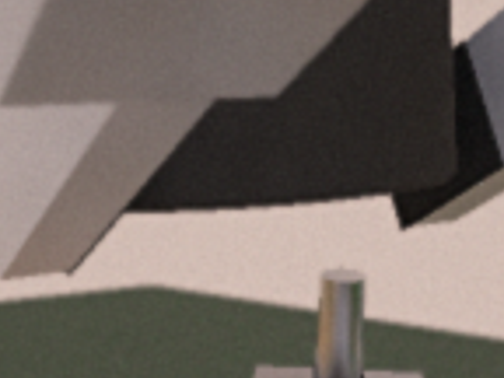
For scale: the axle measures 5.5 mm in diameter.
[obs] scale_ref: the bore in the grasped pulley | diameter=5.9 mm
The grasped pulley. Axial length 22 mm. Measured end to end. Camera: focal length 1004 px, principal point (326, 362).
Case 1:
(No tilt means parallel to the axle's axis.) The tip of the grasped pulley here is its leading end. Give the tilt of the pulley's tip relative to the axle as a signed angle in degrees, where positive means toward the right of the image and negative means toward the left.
+6°

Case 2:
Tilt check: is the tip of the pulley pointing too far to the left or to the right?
right

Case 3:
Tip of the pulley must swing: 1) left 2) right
1

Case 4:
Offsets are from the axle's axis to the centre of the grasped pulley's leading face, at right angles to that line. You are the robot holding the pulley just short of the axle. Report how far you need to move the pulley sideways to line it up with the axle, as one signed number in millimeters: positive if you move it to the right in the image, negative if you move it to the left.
+10 mm

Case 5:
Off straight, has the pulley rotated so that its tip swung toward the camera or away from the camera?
Toward the camera

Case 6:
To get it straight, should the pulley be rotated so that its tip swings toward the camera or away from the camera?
Away from the camera

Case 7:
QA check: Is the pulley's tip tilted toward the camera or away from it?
The tip is tilted 7° toward the camera.
